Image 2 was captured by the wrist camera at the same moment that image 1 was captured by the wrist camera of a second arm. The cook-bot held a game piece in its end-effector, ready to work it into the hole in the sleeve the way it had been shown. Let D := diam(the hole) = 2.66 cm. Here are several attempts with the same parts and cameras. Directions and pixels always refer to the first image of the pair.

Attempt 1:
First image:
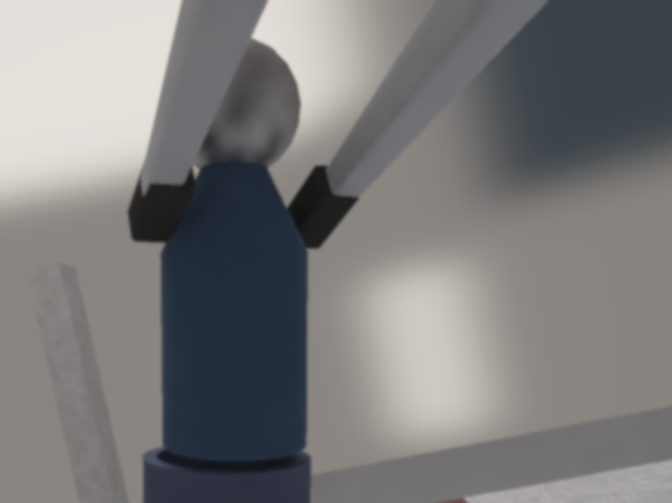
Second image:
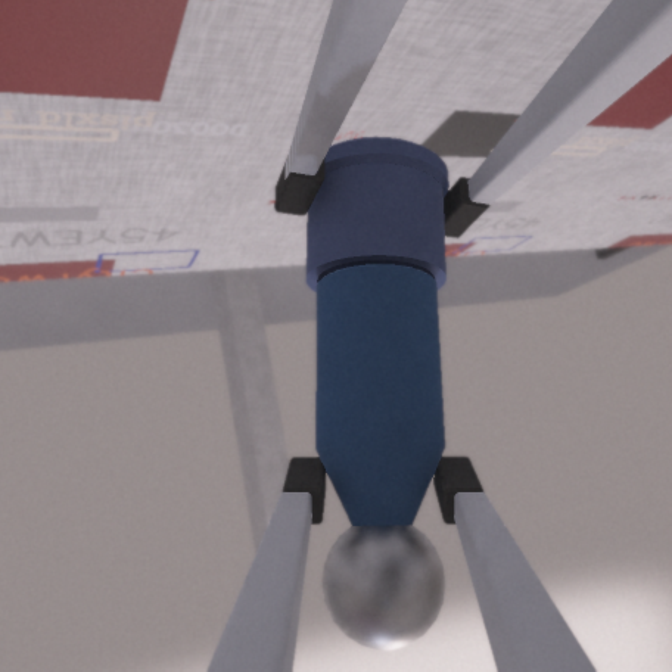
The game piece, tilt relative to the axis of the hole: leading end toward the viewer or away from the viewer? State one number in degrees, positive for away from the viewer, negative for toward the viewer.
1

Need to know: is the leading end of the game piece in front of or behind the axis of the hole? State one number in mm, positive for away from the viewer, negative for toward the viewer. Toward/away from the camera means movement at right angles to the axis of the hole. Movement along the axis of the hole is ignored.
-3.7

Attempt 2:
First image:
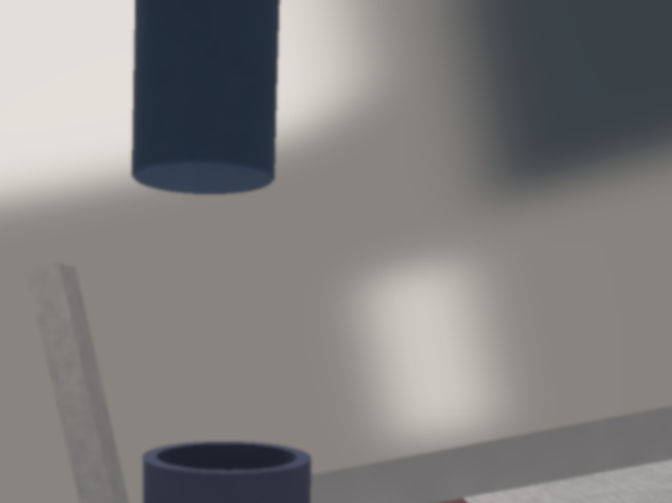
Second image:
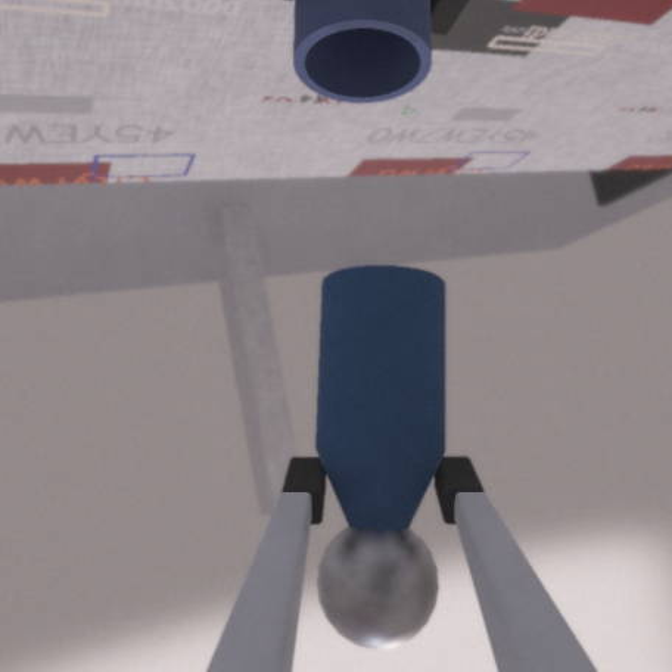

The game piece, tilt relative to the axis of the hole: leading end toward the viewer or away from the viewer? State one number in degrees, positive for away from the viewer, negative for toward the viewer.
-1

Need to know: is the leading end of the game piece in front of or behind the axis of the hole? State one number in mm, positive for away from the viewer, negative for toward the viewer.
-0.2

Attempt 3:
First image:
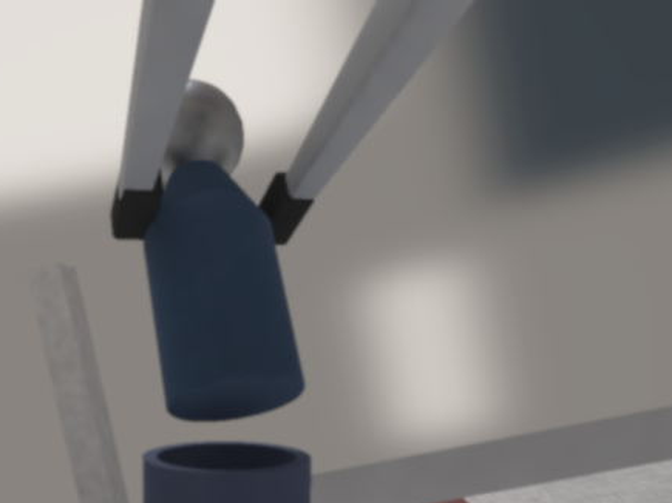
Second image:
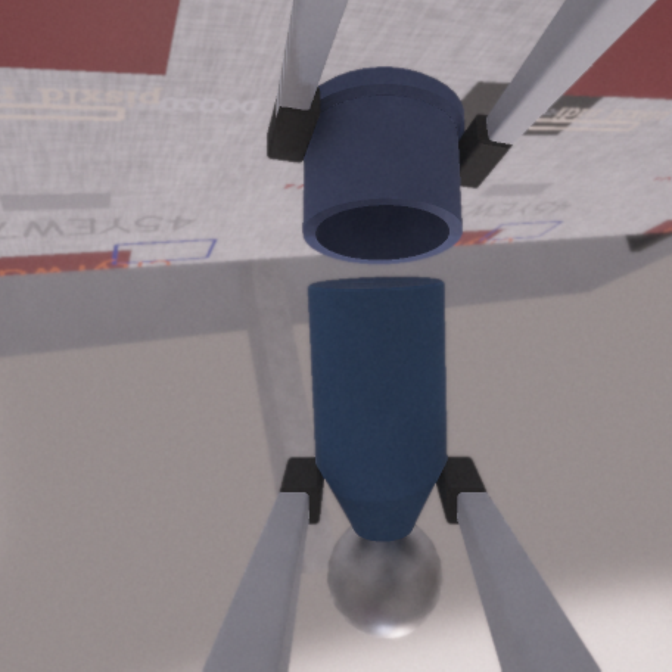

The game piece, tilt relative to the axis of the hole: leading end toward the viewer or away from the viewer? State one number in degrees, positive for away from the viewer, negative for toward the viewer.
-23

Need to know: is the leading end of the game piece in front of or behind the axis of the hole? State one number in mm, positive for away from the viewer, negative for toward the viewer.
-0.7

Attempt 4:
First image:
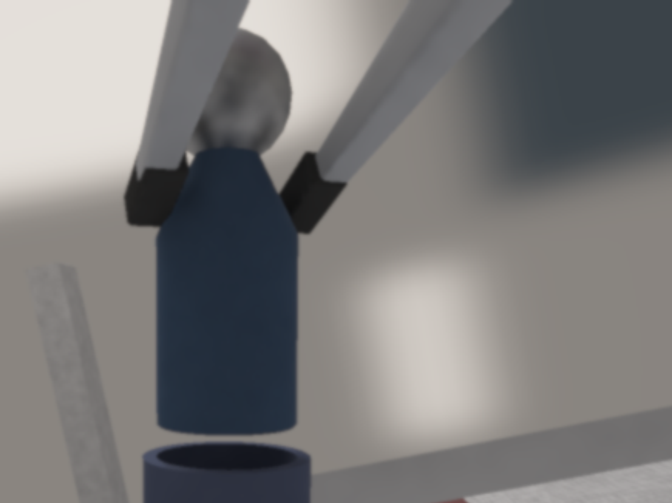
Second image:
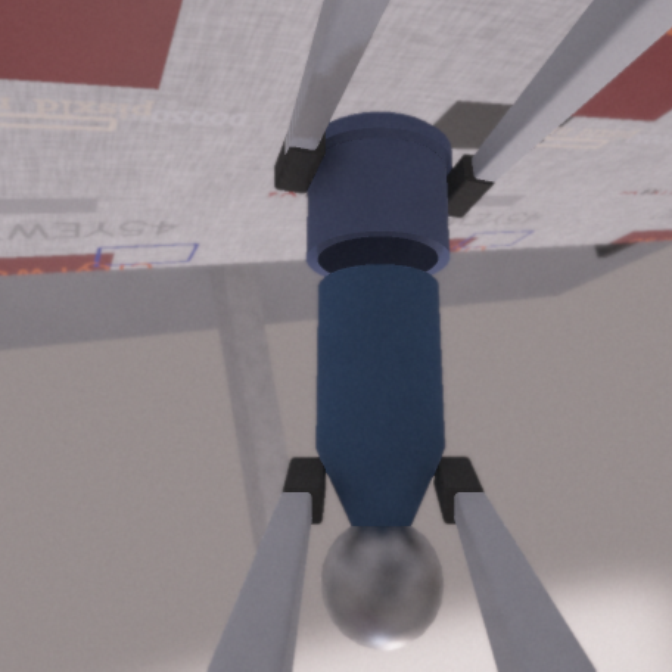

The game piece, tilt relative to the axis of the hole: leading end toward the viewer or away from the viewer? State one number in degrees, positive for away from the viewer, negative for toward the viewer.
0

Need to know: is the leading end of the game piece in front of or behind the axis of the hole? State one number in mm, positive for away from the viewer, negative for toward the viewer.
0.0

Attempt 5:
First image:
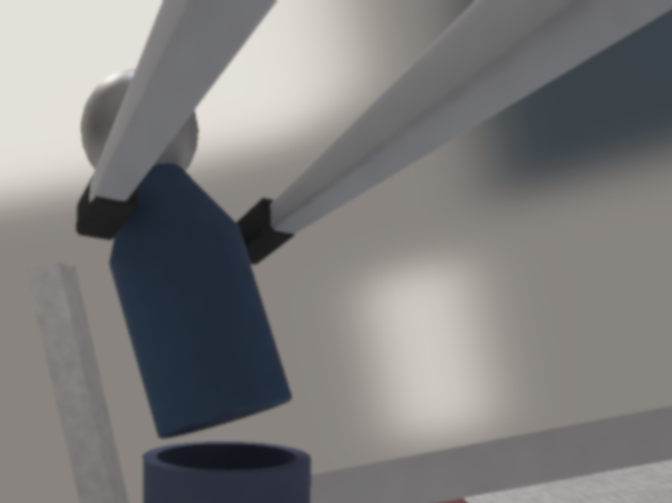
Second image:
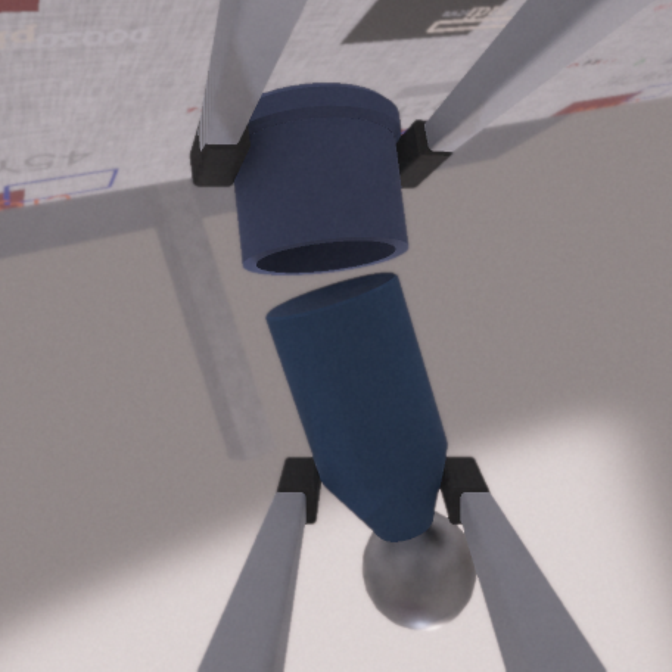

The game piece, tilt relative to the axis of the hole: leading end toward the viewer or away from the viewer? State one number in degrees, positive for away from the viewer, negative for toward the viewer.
-12

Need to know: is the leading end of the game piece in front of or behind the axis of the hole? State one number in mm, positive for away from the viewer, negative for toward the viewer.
0.0

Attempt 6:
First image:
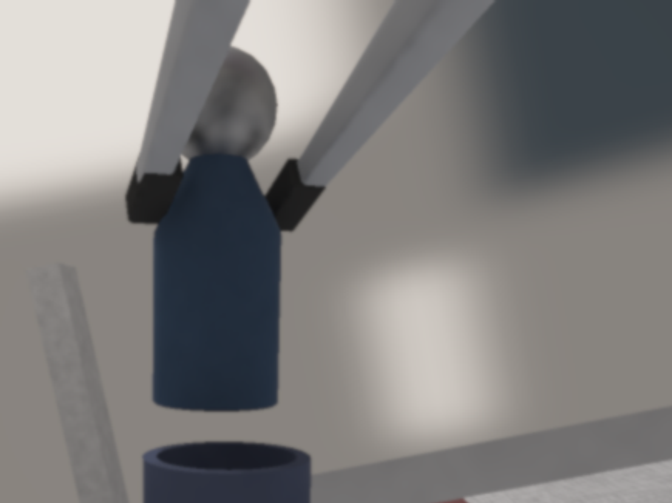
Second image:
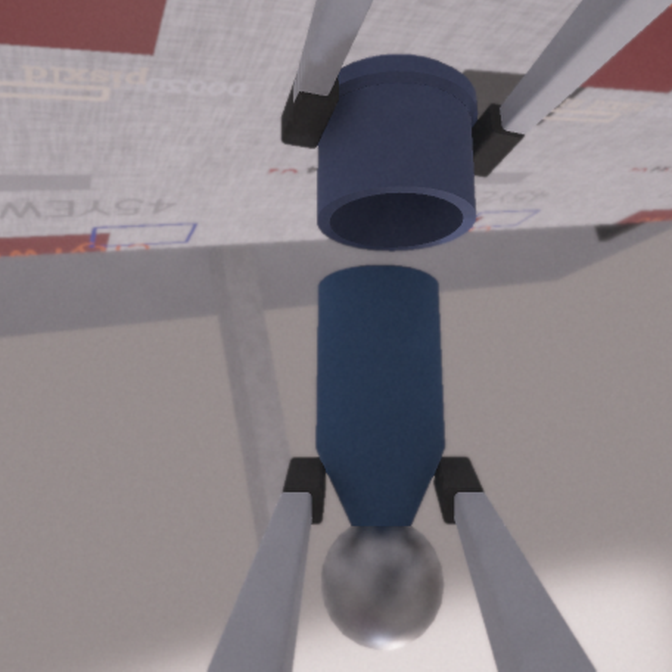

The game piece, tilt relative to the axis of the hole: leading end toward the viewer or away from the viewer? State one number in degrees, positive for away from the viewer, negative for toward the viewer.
1

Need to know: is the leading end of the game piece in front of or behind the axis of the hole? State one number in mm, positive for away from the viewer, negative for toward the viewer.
15.1
